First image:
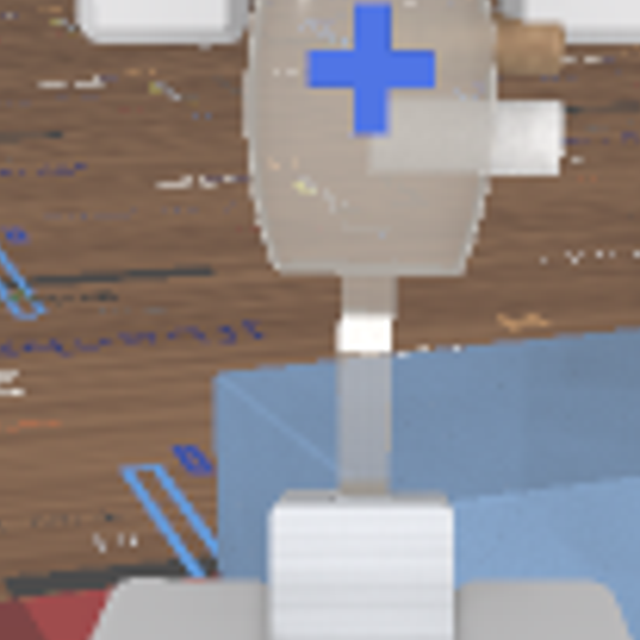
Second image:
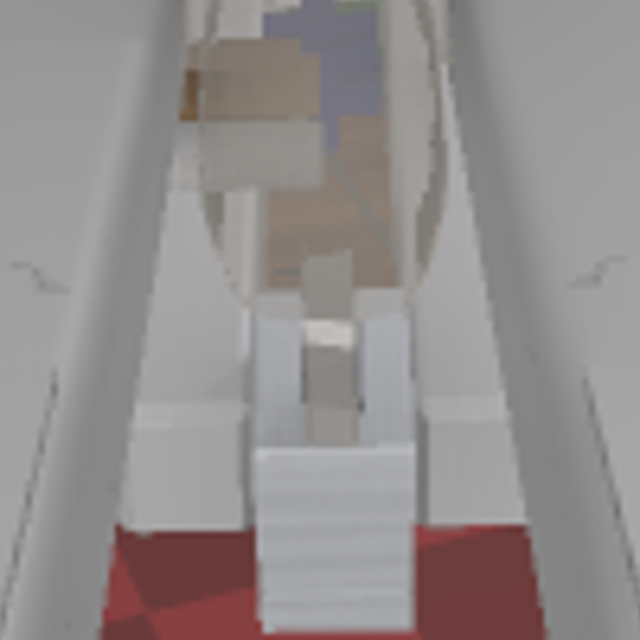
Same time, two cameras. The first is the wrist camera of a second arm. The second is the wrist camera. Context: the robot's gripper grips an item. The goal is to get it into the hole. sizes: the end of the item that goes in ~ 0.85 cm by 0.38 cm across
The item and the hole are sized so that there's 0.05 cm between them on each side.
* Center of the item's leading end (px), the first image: [363, 487]
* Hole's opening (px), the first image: [363, 498]
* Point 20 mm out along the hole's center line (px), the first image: [365, 219]
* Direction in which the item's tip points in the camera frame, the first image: [-0.02, 0.98, 0.21]
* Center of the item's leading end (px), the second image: [333, 414]
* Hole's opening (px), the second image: [331, 366]
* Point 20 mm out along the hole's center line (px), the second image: [328, 185]
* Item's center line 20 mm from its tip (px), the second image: [325, 215]
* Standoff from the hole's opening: 0.5 mm
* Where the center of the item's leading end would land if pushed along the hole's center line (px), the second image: [333, 418]
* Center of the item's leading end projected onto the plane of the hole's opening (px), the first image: [363, 493]

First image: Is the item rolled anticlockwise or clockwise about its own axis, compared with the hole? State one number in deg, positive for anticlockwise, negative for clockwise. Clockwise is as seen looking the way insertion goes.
0

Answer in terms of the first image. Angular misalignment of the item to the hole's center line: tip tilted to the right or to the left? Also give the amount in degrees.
1 degree left

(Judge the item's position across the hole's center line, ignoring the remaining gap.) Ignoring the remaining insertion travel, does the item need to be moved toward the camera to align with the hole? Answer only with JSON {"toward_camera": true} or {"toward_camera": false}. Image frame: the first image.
{"toward_camera": true}

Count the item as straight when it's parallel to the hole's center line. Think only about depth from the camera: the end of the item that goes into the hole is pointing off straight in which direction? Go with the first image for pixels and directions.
Away from the camera

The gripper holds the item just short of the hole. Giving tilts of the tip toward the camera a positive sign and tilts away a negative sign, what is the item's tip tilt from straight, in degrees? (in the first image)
-5°

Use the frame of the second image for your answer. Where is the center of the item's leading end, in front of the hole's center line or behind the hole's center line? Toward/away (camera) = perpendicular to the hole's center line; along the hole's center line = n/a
In front
